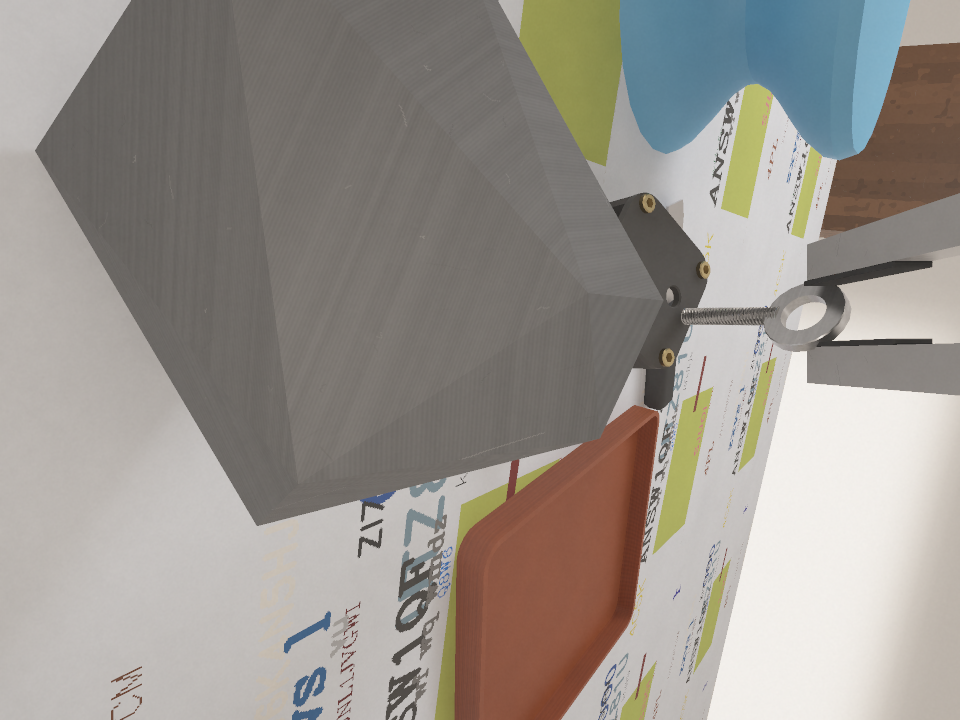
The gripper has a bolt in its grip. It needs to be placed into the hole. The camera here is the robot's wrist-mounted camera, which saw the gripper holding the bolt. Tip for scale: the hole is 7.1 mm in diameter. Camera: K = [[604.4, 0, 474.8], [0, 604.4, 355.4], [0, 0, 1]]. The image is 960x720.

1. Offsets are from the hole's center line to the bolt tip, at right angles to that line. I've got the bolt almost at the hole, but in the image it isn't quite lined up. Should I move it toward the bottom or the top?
top

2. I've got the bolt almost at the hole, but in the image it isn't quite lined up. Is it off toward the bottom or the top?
bottom

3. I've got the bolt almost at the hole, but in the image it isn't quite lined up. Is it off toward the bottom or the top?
bottom

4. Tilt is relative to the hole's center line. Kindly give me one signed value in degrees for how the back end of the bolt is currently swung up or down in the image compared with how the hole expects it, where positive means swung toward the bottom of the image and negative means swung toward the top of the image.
+3°

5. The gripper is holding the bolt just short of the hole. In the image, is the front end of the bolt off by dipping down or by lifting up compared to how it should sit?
up

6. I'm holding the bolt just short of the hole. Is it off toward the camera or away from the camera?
It's off away from the camera.

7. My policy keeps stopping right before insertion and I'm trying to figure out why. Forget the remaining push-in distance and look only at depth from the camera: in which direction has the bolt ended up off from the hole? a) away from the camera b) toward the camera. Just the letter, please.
a
